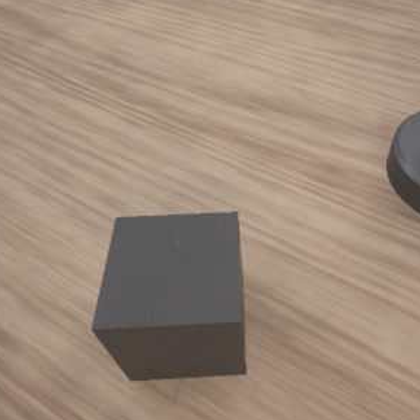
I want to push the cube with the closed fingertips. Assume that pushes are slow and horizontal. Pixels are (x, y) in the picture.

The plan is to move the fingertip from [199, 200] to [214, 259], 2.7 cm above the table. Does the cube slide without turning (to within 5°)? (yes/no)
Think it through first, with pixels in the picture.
In the picture, it goes mostly down.
The center of mass is at [183, 298]. Projected to the push's height, it's at [181, 294].
The push's line passes right of the center of mass.
Pushing down, right of the center of mass, turns it clockwise.
Answer: no
